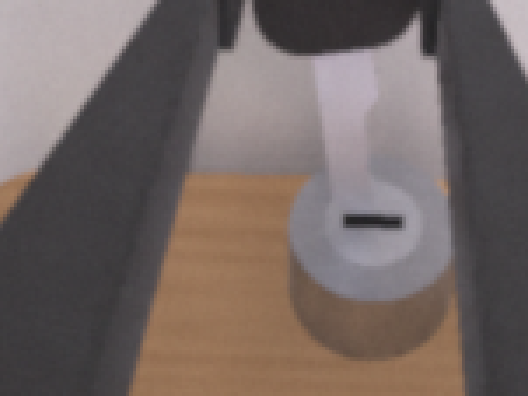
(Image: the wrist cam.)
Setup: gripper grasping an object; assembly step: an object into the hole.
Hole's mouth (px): x=373, y=221
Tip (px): x=363, y=208
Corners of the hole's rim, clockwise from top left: x=342, y=213, x=403, y=215, x=404, y=229, x=341, y=227
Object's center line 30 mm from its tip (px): x=340, y=26
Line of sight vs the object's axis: 50 degrees
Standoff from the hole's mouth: 2.5 mm
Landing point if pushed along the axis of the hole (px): x=363, y=221
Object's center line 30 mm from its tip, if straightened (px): x=370, y=41

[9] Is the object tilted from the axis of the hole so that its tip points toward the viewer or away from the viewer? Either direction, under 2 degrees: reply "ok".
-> Toward

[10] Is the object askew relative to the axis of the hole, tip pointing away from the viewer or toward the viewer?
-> Toward

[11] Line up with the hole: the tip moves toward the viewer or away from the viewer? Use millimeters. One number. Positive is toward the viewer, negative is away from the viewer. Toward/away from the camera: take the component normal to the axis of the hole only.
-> -0.1

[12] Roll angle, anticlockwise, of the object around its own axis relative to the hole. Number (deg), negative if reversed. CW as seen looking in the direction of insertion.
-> 3
